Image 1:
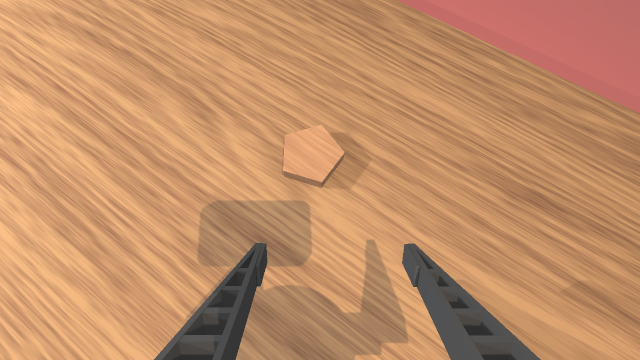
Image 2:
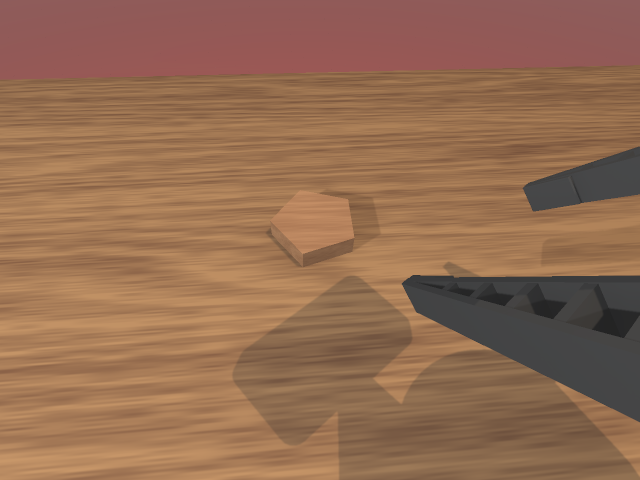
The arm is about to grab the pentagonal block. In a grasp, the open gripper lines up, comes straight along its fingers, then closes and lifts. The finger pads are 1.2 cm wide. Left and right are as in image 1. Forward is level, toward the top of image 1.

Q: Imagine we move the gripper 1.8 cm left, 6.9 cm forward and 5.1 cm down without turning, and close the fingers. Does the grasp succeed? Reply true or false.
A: false

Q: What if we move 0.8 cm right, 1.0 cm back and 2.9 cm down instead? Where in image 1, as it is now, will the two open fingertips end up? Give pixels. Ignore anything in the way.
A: (286, 274) and (403, 274)

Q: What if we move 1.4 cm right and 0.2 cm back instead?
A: (293, 255) and (429, 256)

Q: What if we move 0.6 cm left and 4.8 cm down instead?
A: (270, 260) and (374, 260)
